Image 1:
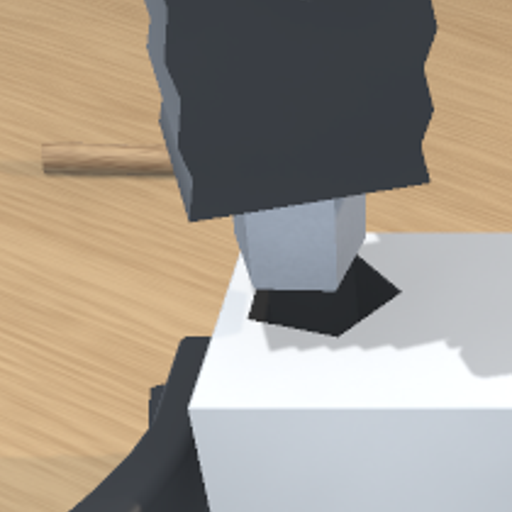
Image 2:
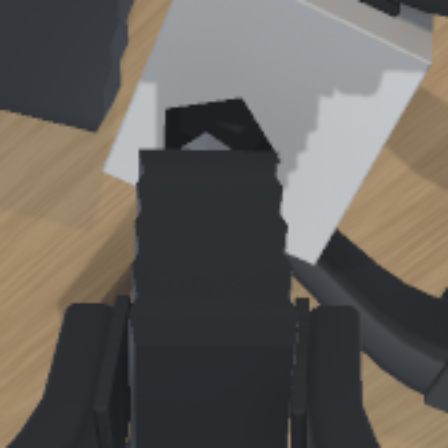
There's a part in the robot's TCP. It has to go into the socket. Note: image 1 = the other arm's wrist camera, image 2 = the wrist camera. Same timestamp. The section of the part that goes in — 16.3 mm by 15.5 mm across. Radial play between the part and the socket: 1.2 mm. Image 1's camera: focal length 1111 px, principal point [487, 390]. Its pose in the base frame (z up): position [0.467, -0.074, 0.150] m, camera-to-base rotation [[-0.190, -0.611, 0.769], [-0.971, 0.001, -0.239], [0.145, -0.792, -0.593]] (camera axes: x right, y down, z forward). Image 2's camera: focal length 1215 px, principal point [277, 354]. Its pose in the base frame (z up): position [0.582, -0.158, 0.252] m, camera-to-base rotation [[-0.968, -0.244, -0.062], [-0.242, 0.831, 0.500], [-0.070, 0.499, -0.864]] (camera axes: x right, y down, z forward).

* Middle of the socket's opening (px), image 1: [321, 292]
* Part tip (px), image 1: [299, 254]
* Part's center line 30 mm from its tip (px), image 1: [284, 33]
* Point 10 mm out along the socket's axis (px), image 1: [313, 223]
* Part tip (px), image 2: [205, 179]
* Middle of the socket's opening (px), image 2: [216, 151]
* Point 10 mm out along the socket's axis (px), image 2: [206, 184]
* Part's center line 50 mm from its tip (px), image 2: [210, 387]
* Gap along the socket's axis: 5.5 mm
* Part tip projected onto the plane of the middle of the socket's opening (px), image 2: [210, 162]
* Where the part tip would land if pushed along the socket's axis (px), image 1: [303, 291]
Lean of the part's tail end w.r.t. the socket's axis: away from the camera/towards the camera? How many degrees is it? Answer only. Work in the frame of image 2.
Towards, 3°
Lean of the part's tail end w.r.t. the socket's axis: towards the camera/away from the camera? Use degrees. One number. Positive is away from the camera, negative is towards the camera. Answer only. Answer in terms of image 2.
-3
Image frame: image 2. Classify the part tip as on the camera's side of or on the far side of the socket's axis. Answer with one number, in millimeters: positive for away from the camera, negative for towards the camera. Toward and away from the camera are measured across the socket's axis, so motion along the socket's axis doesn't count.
2.1
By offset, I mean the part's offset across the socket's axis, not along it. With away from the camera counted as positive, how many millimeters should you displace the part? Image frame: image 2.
-2.1 mm
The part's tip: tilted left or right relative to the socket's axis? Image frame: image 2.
Left
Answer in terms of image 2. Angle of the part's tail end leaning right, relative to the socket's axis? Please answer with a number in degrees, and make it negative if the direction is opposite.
9
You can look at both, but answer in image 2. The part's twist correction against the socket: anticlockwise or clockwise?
The twist correction is clockwise.
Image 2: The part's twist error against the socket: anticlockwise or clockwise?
The twist error is anticlockwise.
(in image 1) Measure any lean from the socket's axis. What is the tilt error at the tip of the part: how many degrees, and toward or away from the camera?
9° away from the camera
